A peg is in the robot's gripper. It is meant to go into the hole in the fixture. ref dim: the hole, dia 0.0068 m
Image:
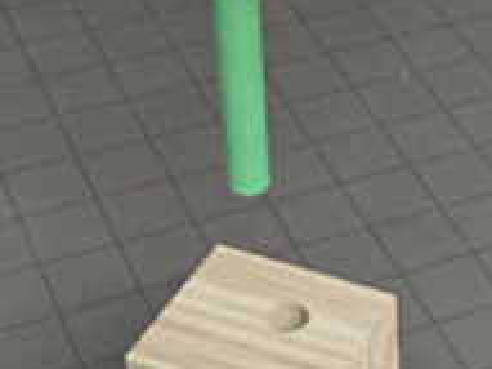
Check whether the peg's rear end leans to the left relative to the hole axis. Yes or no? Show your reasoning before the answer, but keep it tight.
Bottom at [248, 182]
20 mm back along its center line: [239, 66]
If it were straight, that would be at [232, 68]
The difference has a component of 7.4 px to the right
At about 6.95 px/mm, that's 7.4 / 6.95 = 1.1 mm
Its rear end leans asin(1.1 / 20) = 3° that way, so its bottom points to the left
Answer: No
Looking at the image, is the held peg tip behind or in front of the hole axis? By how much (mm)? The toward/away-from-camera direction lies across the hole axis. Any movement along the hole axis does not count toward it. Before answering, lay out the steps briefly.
Bottom at [248, 182], hole at [287, 317]
Gap along the axis ≈ 9.2 mm
Pushed straight in, it lands at [254, 229]
Its miss has a component of 90.9 px away from the viewer
Scale that way ≈ 4.15 px/mm
Offset = 90.9 / 4.15 = 21.9 mm
Answer: Behind, 21.9 mm
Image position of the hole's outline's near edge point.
[289, 332]
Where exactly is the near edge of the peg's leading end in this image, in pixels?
[249, 194]
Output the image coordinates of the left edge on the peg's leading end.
[227, 183]
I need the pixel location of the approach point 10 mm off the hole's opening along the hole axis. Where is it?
[281, 266]
